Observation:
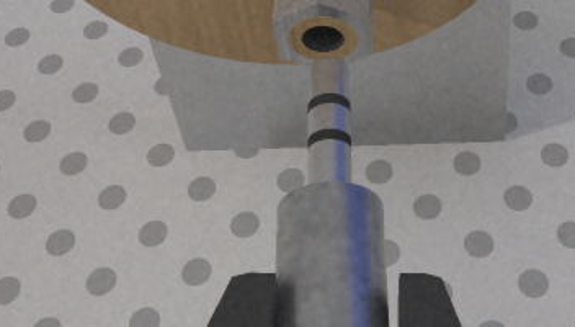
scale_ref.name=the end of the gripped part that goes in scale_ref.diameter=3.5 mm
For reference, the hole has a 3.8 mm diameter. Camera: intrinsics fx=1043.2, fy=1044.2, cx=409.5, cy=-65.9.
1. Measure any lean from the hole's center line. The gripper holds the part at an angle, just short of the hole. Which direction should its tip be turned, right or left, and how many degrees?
Right, 3 degrees
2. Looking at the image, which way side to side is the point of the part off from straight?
Left
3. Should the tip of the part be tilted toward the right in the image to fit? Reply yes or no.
yes
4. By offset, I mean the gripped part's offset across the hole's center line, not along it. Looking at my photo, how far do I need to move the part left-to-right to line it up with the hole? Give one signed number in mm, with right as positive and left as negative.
-1 mm
